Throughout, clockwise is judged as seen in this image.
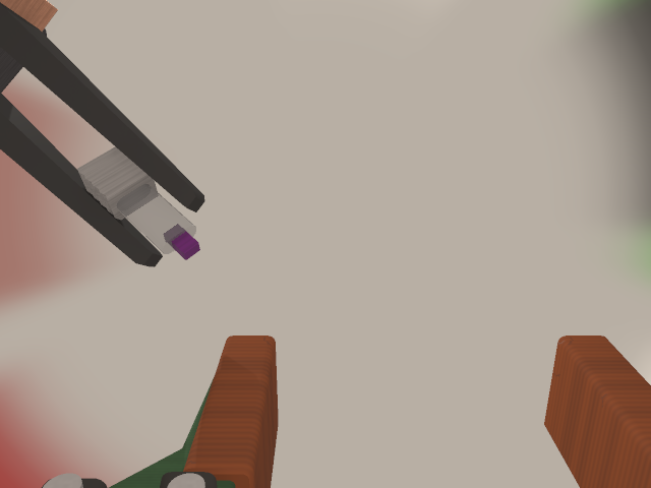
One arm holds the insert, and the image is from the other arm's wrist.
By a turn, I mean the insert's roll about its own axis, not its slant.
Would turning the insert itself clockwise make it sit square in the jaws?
no
